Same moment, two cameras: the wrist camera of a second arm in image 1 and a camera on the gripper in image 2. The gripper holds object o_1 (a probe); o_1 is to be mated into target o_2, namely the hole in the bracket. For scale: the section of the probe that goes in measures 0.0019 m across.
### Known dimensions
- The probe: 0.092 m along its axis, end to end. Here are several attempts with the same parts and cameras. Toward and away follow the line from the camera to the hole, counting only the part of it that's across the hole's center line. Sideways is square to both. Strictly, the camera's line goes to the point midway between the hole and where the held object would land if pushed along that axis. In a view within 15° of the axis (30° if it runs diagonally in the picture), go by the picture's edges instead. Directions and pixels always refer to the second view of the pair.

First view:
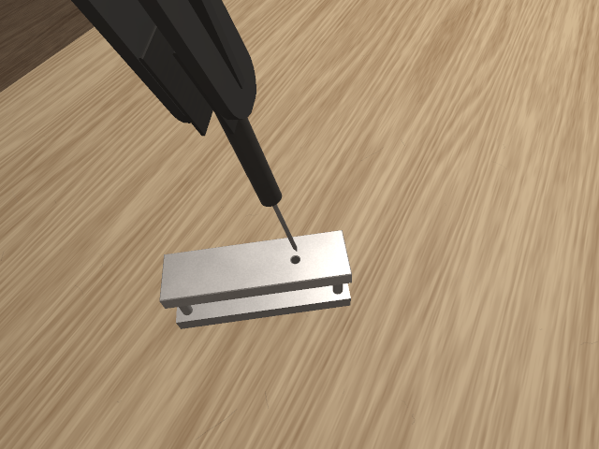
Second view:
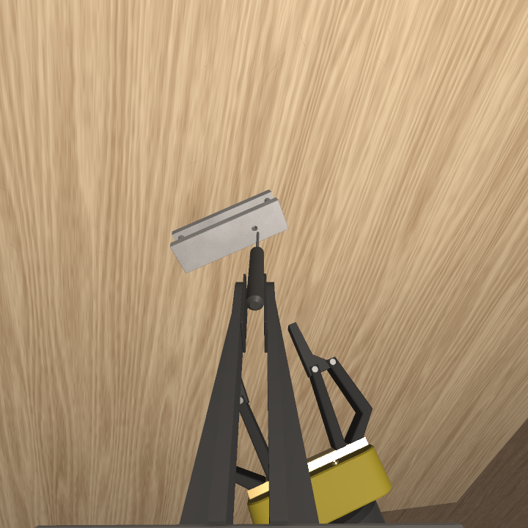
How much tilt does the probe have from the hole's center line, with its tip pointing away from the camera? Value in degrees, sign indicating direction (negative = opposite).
4.9

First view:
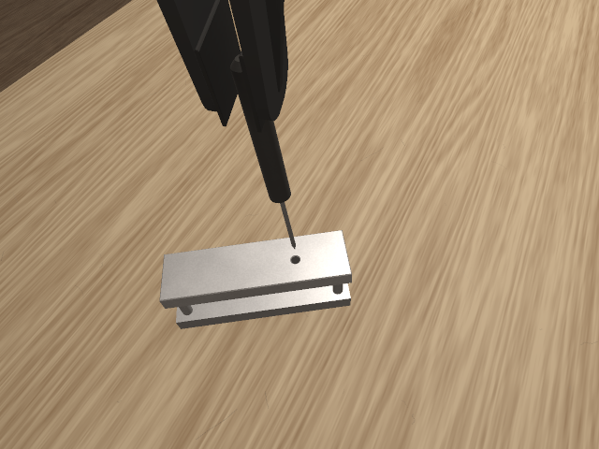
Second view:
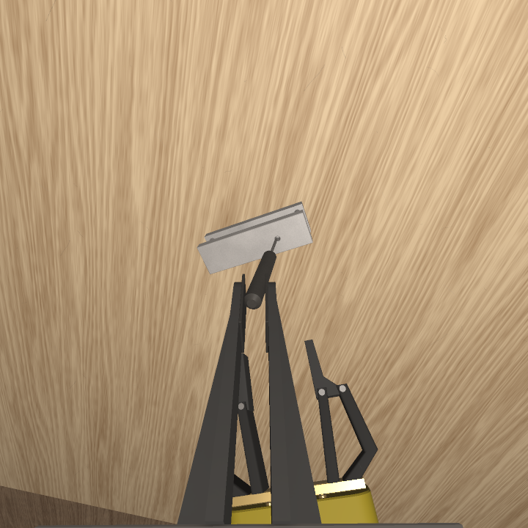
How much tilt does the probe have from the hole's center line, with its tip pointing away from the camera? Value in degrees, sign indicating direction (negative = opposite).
1.4
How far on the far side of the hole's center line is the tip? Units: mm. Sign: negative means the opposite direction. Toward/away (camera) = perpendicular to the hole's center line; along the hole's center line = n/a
-2.4

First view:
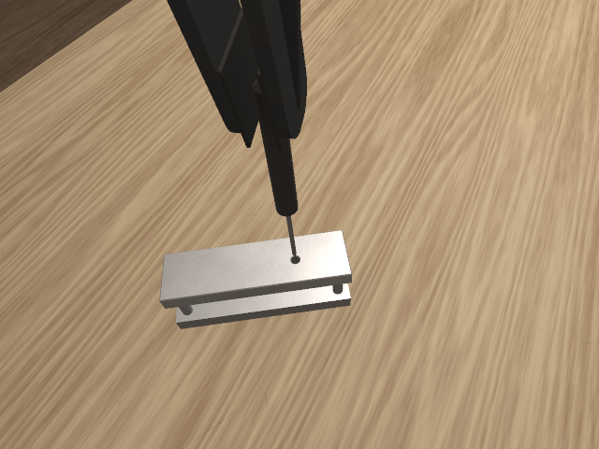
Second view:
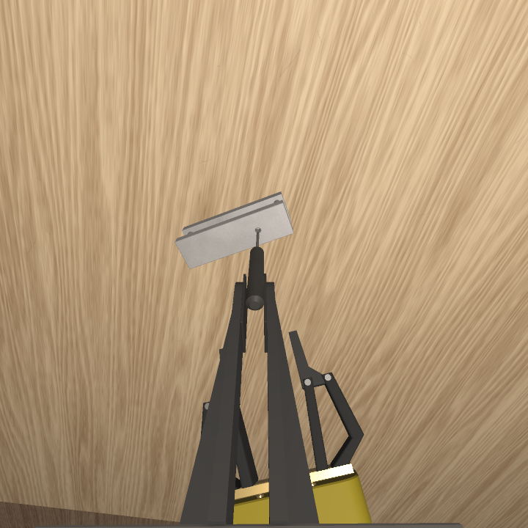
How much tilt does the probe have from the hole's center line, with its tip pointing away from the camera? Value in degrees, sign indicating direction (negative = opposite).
0.0
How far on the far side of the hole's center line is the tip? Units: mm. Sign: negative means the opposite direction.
0.0
